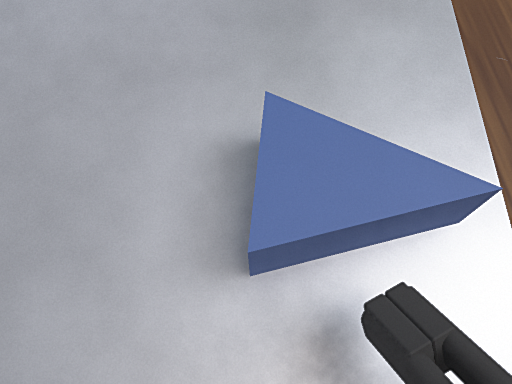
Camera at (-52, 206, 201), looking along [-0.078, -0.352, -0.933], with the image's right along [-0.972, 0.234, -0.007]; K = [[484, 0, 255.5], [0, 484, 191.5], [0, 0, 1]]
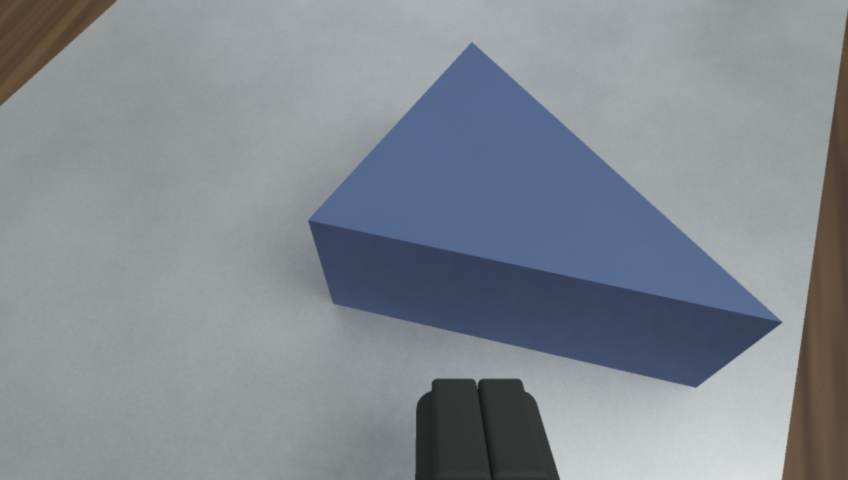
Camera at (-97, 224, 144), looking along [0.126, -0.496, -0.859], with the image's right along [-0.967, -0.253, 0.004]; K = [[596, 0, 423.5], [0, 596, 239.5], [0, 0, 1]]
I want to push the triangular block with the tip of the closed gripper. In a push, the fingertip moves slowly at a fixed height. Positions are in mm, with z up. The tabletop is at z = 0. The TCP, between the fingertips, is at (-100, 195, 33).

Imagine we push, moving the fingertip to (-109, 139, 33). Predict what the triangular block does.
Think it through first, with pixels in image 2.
The push goes from (475, 419) to (565, 190).
In image 2, it goes mostly up.
The center of mass is at (499, 230). Projected to the push's height, it's at (505, 201).
The push's line passes right of the center of mass.
Pushing up, right of the center of mass, turns it counterclockwise.
Answer: It slides, and turns counterclockwise by about 30° (seen from above).
